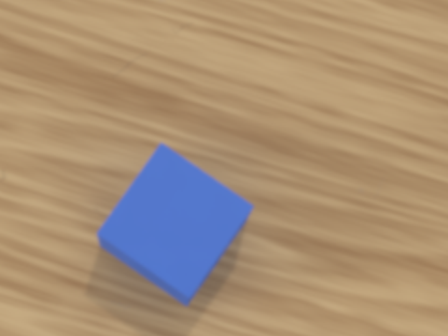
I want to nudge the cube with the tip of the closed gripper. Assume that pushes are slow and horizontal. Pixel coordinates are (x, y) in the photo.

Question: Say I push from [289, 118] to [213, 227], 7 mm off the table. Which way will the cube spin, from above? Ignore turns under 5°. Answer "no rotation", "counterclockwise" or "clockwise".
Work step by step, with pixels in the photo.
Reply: In the photo, it goes mostly down.
The center of mass is at [174, 226].
The push's line passes right of the center of mass.
Pushing down, right of the center of mass, turns it clockwise.
Answer: clockwise
